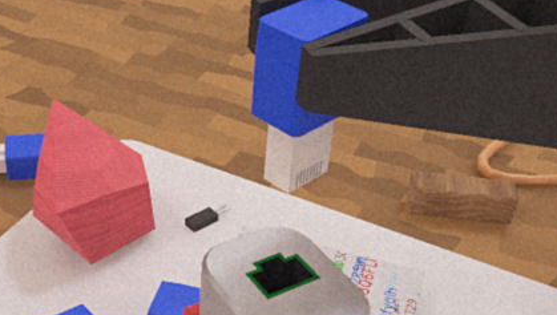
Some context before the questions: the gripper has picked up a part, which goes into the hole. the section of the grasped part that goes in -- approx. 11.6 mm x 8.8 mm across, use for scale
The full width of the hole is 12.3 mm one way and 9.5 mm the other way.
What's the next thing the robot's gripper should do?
Twist the part 12° clockwise, as seen from its tail end. Then guide it straight in.
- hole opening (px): (282, 275)
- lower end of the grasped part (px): (295, 175)
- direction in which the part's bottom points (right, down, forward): [-0.01, 0.78, 0.62]
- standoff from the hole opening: 27.7 mm
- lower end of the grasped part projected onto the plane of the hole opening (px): (282, 275)
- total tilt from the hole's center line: 1°
